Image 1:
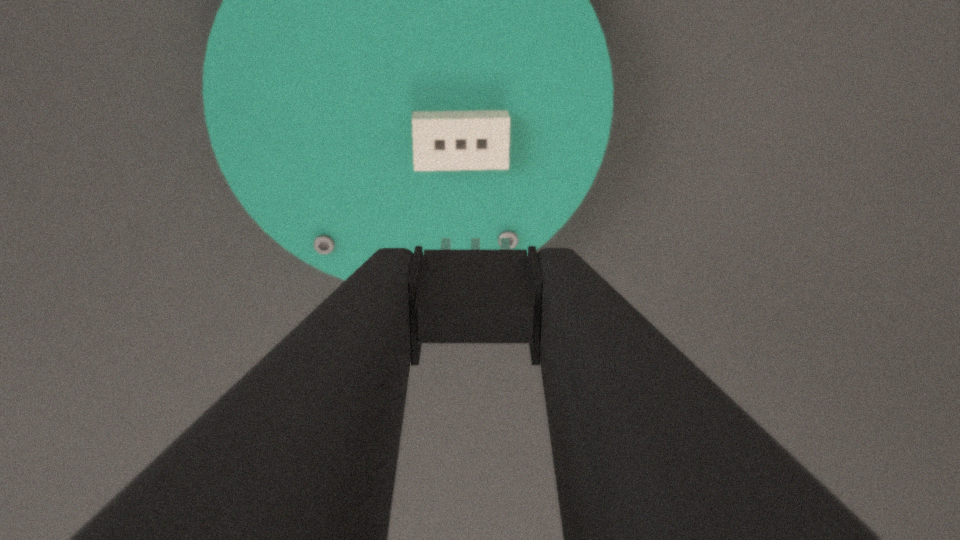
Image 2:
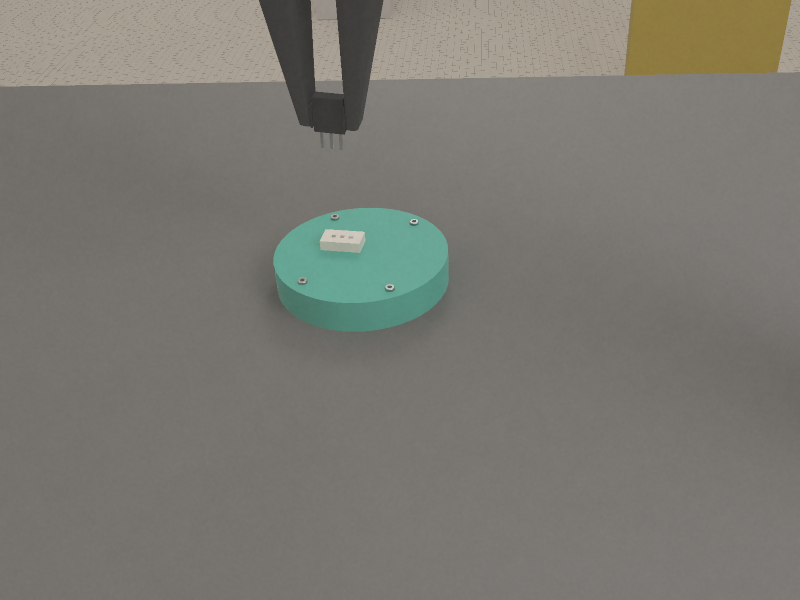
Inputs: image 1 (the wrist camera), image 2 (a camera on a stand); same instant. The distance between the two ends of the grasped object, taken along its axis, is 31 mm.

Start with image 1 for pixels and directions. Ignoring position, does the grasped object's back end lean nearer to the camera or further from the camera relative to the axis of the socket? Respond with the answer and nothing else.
nearer
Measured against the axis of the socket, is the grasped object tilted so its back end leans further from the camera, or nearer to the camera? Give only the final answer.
nearer
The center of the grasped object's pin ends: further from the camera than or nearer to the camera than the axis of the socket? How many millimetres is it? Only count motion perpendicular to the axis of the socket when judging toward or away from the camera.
2 mm nearer
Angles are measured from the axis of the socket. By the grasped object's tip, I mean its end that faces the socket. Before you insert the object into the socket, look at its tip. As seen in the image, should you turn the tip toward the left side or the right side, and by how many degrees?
The left side, 3 degrees
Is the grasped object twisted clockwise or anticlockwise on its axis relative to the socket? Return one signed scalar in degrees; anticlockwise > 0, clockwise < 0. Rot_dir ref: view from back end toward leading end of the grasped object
0
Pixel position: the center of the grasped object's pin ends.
(475, 241)
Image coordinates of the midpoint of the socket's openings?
(461, 144)
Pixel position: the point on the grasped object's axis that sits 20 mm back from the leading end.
(475, 290)
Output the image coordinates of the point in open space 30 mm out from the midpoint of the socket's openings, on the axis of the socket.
(468, 194)
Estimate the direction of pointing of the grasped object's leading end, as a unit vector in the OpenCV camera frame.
[0.00, -0.39, 0.92]
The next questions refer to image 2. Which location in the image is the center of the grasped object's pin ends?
(332, 148)
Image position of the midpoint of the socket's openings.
(342, 236)
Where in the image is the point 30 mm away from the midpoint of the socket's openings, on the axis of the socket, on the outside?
(337, 189)
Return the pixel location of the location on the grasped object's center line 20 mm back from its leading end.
(329, 115)
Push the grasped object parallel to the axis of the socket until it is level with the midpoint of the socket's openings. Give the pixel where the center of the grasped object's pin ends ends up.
(341, 238)
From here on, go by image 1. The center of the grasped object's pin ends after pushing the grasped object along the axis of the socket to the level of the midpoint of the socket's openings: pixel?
(460, 135)
